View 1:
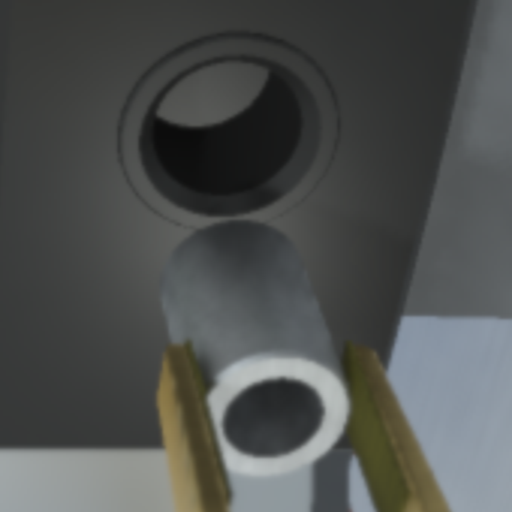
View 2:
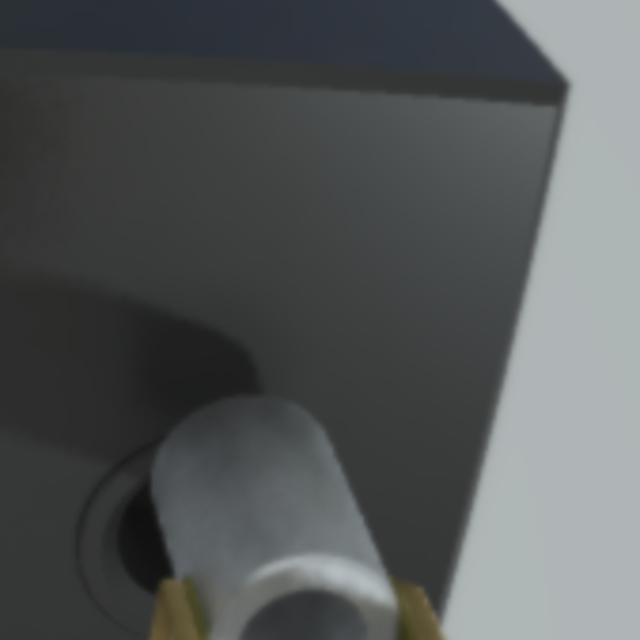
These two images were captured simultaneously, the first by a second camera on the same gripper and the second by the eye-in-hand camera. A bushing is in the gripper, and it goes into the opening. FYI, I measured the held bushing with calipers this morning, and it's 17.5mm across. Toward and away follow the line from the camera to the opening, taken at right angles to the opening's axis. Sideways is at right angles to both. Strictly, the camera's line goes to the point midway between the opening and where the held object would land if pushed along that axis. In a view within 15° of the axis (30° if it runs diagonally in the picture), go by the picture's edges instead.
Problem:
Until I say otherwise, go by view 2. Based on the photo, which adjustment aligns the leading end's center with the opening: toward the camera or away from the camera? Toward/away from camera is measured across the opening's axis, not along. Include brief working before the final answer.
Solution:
View 2: leading end at (242, 474), opening at (208, 544)
View 1: leading end at (231, 281), opening at (231, 138)
Let g be the gap along the axis, d the offset away from view 2's camera, and s the offset to the right in view 2
s ≈ 5.2 mm
In view 2 it looks -5.4 mm out along the axis: 0.61 g + 0.79 d - 0.02 s = -5.4
In view 1 it looks 15.8 mm out along the axis: 0.54 g - 0.84 d - 0.06 s = 15.8
Solving: g = 8.8 mm, d = -13.5 mm
=> Away
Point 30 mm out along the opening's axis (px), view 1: (287, 284)
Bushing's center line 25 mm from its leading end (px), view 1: (273, 416)
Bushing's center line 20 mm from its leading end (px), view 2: (289, 604)
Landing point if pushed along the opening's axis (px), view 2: (224, 423)
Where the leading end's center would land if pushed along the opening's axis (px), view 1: (218, 240)
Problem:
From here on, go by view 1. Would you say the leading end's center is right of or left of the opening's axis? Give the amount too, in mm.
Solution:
Left, 5.7 mm
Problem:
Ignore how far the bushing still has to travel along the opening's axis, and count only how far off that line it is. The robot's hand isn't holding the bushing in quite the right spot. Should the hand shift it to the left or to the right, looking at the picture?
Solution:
It should shift it to the right.
